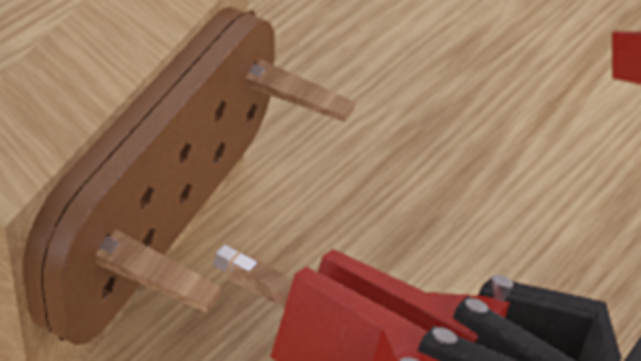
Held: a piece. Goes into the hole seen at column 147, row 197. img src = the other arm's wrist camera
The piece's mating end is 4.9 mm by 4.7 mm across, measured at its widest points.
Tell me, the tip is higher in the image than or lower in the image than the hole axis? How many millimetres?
lower, 4.6 mm
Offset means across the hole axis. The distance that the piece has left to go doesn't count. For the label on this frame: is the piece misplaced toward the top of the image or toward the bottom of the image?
Bottom
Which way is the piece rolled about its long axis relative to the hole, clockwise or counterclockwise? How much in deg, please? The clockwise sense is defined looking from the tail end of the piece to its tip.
Unclear from this view: probably between 44.0° clockwise and 5.0° clockwise. I'd look again from closer, or from another side.
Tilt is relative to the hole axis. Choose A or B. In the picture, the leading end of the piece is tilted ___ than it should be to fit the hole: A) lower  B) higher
B
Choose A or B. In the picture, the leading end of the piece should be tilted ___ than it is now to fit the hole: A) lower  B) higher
A
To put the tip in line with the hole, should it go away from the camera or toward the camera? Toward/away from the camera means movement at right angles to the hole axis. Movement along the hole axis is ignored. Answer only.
away
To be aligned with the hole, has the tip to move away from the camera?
yes
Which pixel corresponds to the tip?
[219, 256]
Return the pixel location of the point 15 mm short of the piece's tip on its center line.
[278, 288]
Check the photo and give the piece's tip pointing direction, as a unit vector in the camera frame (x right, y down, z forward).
[-0.82, -0.35, 0.45]
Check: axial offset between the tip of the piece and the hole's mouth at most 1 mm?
no
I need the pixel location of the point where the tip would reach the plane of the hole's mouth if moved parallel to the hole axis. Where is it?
[131, 213]
